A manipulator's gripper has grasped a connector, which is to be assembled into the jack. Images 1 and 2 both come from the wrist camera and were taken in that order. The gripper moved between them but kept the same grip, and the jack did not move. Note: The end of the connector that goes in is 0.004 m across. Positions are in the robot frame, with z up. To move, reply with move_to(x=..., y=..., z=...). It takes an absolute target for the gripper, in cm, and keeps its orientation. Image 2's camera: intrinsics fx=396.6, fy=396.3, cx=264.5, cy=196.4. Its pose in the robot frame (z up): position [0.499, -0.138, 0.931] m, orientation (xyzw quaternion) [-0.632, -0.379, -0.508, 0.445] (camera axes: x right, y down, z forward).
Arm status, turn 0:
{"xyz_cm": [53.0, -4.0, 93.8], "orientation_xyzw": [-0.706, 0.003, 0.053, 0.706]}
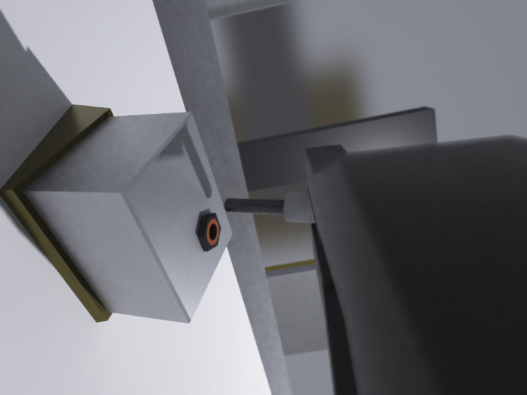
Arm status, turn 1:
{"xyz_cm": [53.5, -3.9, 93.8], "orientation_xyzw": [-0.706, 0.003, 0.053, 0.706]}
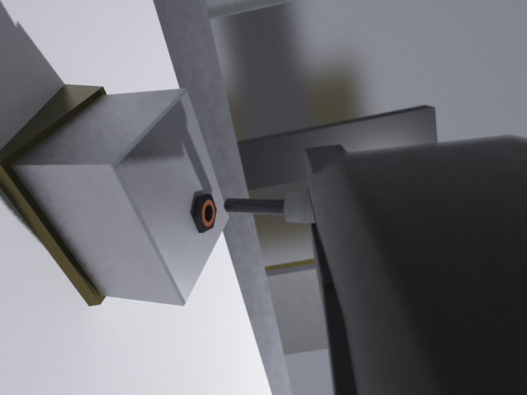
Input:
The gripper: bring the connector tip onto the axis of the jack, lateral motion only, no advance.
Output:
move_to(x=53.5, y=-4.6, z=93.6)

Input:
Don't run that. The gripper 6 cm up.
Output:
move_to(x=53.5, y=-3.9, z=99.8)

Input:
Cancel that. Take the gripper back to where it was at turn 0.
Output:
move_to(x=53.0, y=-4.0, z=93.8)

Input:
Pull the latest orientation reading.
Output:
[-0.706, 0.003, 0.053, 0.706]
